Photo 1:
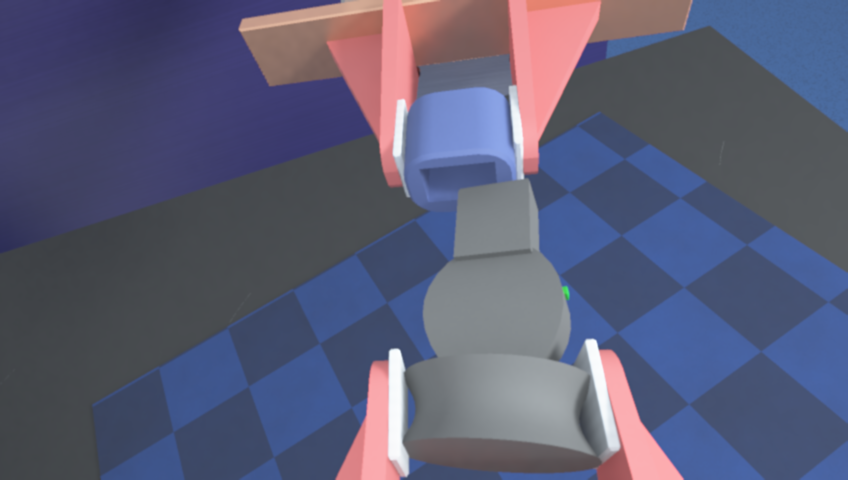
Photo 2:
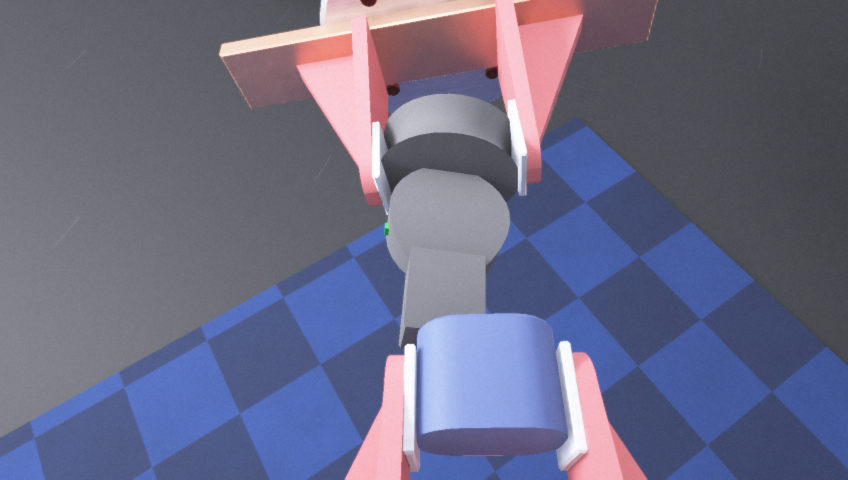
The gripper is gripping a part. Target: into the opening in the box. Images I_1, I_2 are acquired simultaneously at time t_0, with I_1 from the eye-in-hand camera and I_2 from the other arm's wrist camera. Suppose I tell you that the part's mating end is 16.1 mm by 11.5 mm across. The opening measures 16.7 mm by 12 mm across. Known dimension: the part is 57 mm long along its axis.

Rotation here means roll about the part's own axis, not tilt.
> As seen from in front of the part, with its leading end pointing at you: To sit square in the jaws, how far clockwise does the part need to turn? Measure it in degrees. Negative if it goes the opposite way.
-17
